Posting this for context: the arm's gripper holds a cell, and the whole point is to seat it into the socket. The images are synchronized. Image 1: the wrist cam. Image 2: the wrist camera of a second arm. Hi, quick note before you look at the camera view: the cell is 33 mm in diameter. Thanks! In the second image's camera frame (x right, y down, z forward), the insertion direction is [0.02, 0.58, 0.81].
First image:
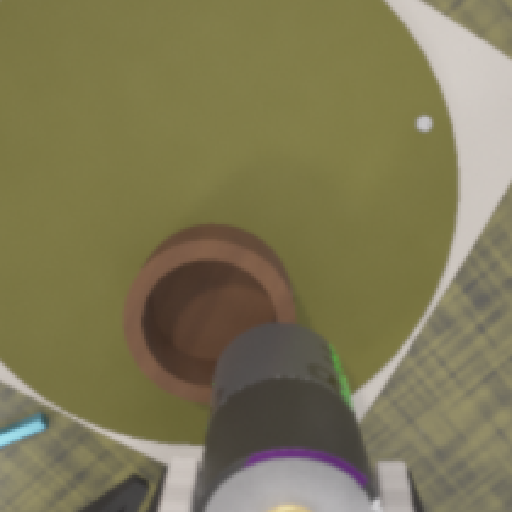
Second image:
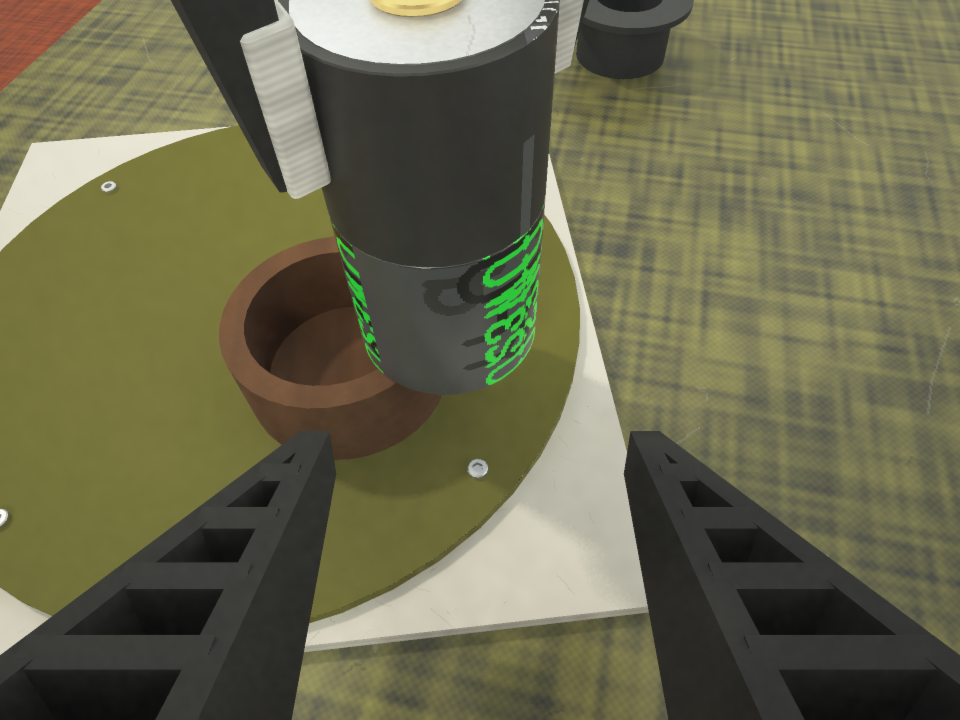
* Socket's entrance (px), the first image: (209, 325)
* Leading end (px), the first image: (278, 383)
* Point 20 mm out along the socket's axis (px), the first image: (202, 356)
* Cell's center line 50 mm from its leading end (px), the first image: (286, 495)
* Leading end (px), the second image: (449, 323)
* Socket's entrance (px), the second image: (331, 313)
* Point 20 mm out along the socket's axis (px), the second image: (306, 238)
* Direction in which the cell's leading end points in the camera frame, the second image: [0.02, 0.58, 0.81]
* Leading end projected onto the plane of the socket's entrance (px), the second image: (449, 323)
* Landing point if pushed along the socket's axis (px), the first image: (278, 382)
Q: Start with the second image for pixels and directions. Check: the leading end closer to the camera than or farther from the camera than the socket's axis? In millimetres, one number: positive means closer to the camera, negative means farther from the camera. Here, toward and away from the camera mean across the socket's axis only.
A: +8
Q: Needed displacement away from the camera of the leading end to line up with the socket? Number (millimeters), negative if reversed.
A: +8
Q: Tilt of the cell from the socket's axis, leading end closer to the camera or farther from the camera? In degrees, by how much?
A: 0°
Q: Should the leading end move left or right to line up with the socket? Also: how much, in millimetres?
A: Left, 22 mm
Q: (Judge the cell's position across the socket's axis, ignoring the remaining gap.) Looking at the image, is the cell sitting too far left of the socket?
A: No
